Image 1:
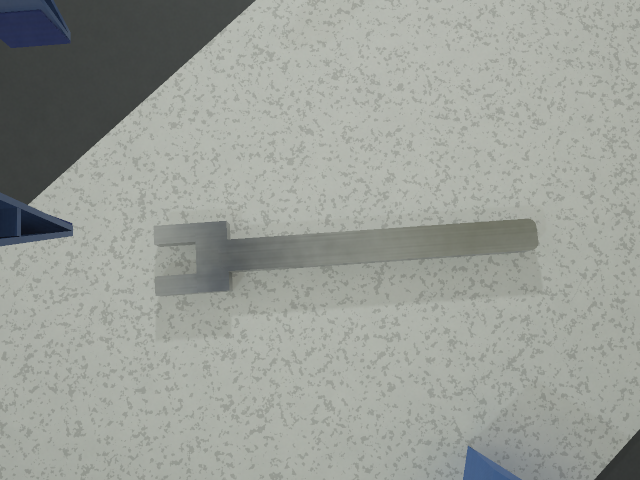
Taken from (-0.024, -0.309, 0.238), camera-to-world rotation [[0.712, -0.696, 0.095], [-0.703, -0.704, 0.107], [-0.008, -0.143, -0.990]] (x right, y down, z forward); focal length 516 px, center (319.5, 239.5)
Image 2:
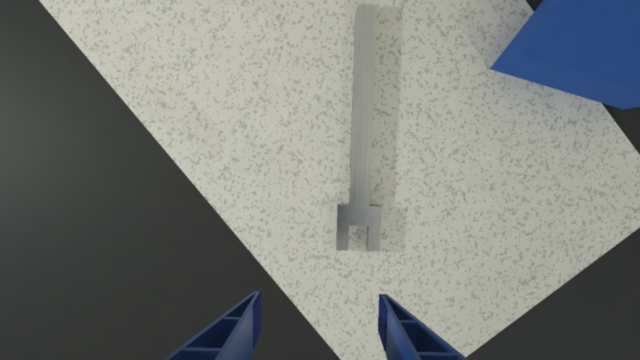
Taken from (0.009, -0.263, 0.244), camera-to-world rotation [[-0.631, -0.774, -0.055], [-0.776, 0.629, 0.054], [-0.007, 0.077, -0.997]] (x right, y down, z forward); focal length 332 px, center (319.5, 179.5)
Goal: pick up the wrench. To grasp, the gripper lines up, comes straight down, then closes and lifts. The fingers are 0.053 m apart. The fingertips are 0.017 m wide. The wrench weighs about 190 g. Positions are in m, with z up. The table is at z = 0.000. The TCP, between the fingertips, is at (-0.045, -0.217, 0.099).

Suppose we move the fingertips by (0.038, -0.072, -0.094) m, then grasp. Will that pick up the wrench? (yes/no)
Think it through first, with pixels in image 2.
Open fingertips: (327, 147) and (401, 149)
Their height above the table: 0.005 m
Way in: clear.
The fingers overlap it by 0.003 m from their tips.
Width at the pads: 0.013 m
Once gripped, the pads press on it head-on.
Weight: about 190 g
Center of mass: (361, 142), 0.004 m horizontally from the middle of where it's gripped
The pads can hold that.
Answer: yes

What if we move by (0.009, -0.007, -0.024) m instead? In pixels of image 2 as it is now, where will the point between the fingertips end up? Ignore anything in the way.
(320, 268)

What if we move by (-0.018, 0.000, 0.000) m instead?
(344, 339)
